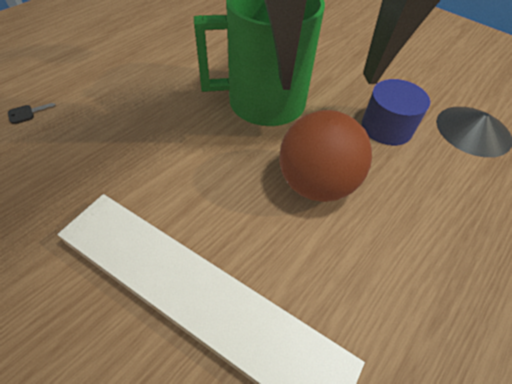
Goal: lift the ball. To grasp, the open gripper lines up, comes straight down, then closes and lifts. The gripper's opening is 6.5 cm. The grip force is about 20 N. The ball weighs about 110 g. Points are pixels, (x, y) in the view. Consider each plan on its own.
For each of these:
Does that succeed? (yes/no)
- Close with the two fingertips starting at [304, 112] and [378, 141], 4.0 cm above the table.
no
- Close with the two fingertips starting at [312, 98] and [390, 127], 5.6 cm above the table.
no
